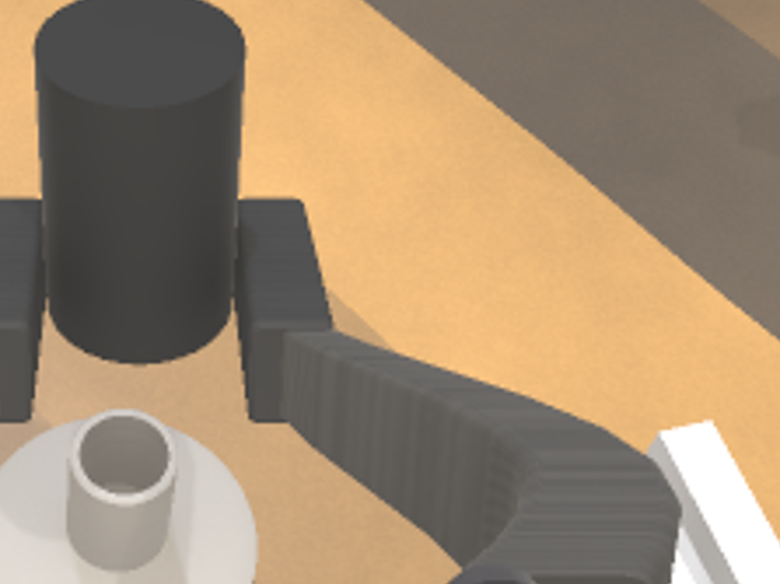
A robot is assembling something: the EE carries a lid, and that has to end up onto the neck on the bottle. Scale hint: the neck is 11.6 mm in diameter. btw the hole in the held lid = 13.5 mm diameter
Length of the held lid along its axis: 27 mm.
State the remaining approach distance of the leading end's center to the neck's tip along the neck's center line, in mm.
30.6 mm
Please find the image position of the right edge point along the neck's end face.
(178, 459)
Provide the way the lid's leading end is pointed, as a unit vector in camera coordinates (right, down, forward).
[0.00, 0.77, 0.64]
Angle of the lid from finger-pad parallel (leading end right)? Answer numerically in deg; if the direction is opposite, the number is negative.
0
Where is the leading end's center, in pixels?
(139, 300)
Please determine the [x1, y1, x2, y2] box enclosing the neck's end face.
[69, 407, 179, 503]
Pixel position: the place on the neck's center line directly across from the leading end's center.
(140, 286)
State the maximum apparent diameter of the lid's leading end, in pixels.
185 px
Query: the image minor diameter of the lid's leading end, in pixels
127 px
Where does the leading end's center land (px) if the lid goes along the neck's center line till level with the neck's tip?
(123, 468)
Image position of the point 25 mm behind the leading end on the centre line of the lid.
(139, 70)
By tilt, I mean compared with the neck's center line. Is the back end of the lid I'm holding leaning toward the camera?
No.
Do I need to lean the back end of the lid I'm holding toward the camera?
Yes.
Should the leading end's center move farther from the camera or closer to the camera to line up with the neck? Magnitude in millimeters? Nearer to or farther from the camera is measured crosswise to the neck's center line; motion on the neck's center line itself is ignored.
Farther, 1.6 mm
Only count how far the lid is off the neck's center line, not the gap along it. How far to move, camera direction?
1.6 mm away from the camera.
